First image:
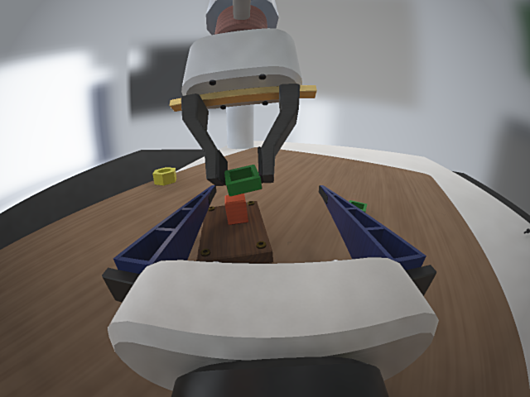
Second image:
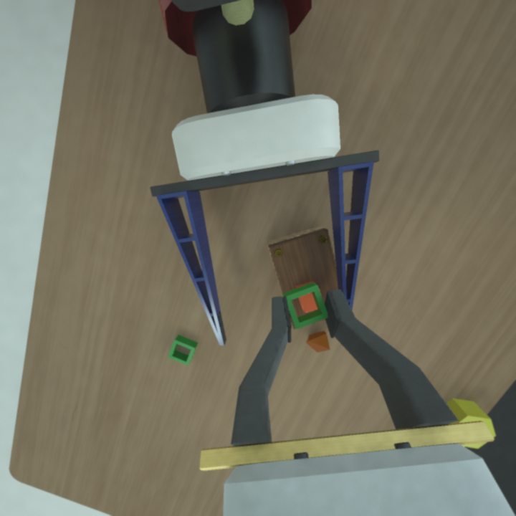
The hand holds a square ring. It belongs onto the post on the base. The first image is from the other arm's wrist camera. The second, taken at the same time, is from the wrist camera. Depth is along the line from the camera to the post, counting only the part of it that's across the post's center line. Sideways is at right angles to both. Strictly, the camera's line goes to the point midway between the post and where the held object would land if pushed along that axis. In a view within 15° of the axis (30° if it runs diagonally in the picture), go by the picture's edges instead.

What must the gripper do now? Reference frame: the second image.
Tilt the square ring's tail end 6 degrees to the left and 6 degrees away from the viewer, pivoting on its leading end. Roll it 3 degrees clockwise, as seen from its tail end. Move the square ring 5.6 mm to the right and 7.3 mm away from the viewer. Then push it straight on.

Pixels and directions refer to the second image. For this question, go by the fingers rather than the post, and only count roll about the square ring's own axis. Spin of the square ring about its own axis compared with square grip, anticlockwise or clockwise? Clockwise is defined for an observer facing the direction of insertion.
Anticlockwise
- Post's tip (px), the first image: (234, 197)
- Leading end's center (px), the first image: (243, 185)
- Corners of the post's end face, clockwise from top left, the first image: (226, 195), (242, 192), (244, 199), (225, 202)
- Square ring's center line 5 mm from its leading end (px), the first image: (242, 178)
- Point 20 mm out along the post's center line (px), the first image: (230, 169)
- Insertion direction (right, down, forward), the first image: [0.09, 0.92, 0.38]
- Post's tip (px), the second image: (312, 301)
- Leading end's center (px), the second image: (303, 303)
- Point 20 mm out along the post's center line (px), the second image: (321, 316)
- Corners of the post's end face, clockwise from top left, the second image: (301, 295), (318, 290), (323, 306), (305, 311)
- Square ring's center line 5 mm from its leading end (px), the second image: (305, 305)
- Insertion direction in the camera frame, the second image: [-0.02, -0.20, 0.98]
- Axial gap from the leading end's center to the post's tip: 10.1 mm
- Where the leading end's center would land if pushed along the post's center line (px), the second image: (299, 296)
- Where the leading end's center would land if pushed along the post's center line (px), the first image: (245, 199)

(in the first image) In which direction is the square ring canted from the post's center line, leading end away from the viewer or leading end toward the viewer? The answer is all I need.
Away

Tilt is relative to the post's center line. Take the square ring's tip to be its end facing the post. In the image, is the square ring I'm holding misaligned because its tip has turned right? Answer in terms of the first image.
Yes

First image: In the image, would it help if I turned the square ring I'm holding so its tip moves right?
No
